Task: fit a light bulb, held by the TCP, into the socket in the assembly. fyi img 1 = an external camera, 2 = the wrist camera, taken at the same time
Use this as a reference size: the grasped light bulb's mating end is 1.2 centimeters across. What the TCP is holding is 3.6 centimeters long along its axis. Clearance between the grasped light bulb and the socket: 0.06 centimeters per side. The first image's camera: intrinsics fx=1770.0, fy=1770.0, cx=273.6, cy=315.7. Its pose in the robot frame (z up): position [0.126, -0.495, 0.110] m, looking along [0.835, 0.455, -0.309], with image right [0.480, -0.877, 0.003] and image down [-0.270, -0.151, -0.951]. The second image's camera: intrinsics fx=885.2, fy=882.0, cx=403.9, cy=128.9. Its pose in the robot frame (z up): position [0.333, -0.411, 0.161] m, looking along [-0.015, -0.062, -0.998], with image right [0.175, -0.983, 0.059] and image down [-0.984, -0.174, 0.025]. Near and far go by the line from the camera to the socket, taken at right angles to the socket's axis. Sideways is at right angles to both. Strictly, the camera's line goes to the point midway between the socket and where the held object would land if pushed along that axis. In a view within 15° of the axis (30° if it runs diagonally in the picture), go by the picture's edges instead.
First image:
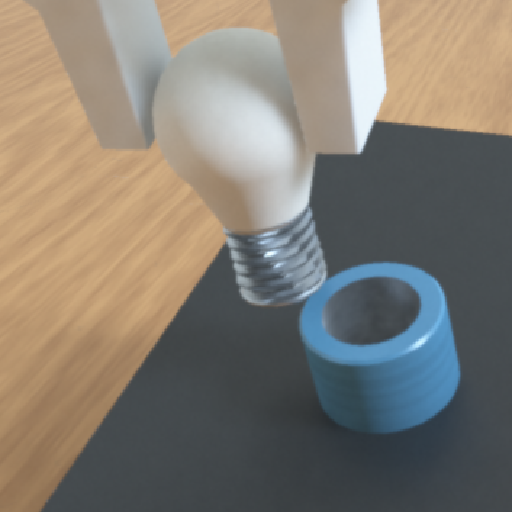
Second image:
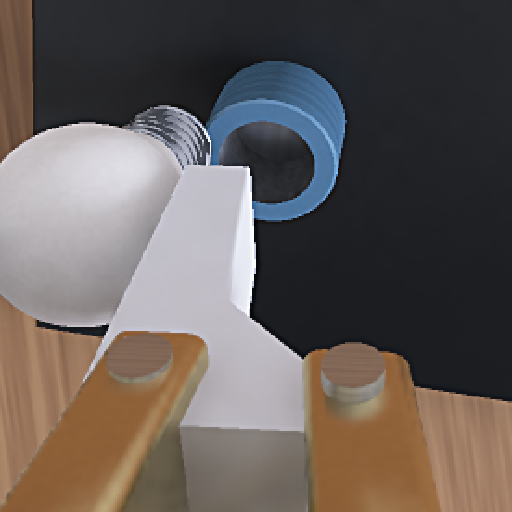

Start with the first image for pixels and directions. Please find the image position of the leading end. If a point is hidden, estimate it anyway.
[284, 285]

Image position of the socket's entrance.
[371, 310]

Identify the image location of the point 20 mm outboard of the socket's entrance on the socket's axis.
[341, 191]

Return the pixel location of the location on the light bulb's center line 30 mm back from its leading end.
[229, 82]

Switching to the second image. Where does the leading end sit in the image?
[170, 146]

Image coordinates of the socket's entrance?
[266, 163]

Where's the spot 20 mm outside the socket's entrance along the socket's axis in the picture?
[238, 250]

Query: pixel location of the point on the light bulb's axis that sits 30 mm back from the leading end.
[68, 242]

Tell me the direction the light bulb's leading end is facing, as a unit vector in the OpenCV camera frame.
[0.10, -0.31, 0.95]

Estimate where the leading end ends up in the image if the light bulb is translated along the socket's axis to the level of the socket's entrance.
[172, 141]

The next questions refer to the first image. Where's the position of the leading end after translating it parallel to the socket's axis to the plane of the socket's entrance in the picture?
[286, 291]

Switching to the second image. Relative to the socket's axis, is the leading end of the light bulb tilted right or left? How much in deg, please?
right, 7.8 deg

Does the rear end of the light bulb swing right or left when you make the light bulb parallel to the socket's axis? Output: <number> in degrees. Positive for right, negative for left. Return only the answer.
7.8

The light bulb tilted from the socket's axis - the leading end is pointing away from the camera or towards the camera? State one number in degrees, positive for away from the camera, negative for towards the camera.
7.3

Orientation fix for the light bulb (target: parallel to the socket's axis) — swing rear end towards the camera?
no

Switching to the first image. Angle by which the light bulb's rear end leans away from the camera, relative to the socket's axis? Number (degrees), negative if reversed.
10.6
